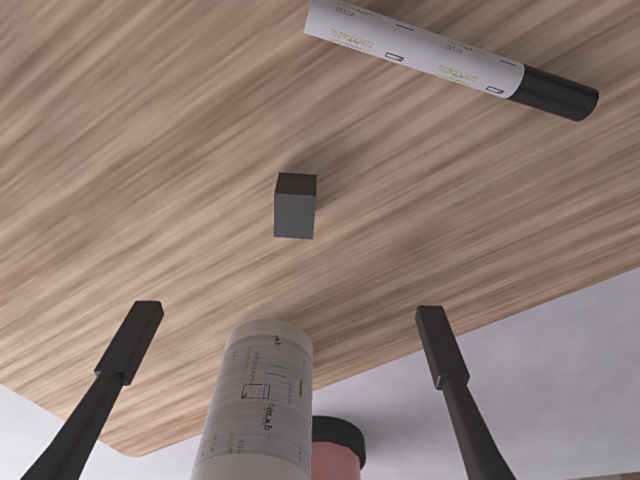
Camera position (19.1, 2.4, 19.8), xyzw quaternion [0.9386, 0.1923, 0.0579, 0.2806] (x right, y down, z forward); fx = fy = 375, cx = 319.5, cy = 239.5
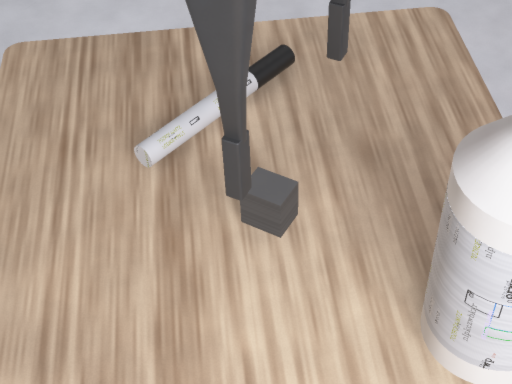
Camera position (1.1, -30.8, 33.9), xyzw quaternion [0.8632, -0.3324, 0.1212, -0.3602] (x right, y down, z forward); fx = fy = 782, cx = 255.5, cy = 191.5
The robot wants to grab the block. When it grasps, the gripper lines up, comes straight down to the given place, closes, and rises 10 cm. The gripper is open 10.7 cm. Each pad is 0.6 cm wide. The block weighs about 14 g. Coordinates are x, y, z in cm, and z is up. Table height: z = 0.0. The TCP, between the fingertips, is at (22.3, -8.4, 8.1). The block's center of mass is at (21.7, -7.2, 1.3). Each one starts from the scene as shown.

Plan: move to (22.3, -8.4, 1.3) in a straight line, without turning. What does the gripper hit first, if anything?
Nothing

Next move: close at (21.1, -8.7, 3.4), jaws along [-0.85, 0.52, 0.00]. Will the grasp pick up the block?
No

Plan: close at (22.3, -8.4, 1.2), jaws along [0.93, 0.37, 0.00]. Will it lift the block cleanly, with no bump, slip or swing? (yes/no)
yes

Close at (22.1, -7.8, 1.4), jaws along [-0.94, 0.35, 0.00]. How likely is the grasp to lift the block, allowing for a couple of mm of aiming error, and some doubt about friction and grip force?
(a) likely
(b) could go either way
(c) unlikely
b

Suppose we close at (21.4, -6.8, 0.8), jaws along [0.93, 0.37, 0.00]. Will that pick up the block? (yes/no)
yes

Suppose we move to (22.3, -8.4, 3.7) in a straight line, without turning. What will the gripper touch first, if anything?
Nothing

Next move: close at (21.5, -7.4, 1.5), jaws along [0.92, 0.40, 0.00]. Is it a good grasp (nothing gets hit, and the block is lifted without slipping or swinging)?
Yes

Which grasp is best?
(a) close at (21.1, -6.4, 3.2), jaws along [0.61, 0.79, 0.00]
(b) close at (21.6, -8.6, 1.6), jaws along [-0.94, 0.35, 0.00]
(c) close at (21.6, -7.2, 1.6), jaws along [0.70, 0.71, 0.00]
(c)

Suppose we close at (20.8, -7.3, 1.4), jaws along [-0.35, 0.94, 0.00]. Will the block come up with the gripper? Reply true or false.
true
